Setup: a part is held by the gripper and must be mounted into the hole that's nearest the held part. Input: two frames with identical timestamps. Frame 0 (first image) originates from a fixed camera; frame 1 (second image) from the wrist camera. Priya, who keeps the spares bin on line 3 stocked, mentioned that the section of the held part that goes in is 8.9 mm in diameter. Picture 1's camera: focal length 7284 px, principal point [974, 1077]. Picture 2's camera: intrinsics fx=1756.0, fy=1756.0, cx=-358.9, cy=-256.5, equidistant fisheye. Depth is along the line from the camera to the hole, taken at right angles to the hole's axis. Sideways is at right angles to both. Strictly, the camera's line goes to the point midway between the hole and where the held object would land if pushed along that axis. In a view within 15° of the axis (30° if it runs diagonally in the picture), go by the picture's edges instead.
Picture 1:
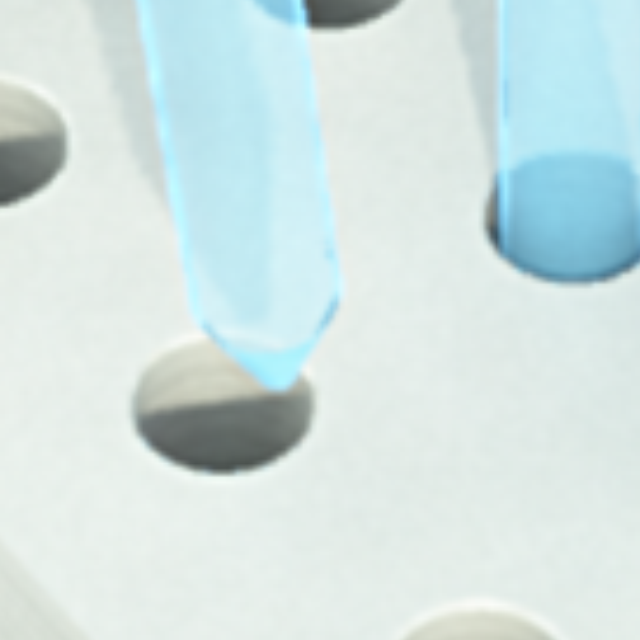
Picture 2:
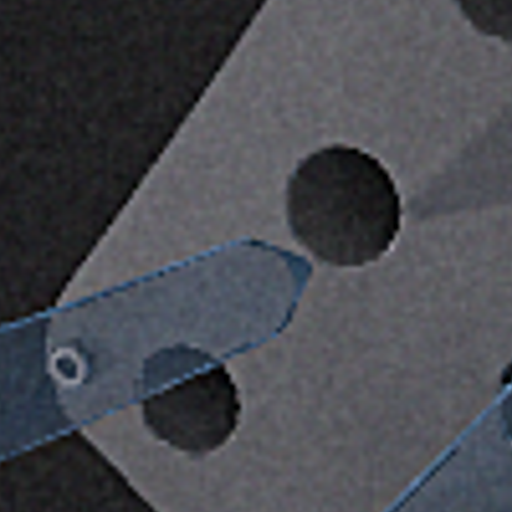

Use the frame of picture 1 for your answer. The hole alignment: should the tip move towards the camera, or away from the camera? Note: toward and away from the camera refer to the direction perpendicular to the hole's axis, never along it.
away
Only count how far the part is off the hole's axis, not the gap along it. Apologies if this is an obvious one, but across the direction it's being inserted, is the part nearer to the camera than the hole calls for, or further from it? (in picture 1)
nearer
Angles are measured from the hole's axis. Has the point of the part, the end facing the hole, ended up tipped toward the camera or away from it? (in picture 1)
Away from it
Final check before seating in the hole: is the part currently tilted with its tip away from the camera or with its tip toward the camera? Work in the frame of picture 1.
It is tilted with its tip 5° away from the camera.
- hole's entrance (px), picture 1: [223, 401]
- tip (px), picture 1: [278, 373]
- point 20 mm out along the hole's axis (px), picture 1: [213, 173]
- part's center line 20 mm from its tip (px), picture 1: [245, 164]
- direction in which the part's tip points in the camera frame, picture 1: [0.01, 0.51, 0.86]
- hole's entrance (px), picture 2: [342, 208]
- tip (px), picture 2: [300, 268]
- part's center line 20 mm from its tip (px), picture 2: [165, 327]
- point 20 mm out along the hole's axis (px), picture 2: [236, 274]
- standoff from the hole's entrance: 5.4 mm
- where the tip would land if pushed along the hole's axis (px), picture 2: [327, 250]
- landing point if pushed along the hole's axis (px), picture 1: [279, 434]
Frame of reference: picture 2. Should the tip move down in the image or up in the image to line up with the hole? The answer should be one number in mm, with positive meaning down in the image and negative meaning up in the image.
-2.4
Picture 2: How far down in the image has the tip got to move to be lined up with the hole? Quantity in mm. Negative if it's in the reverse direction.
-2.4
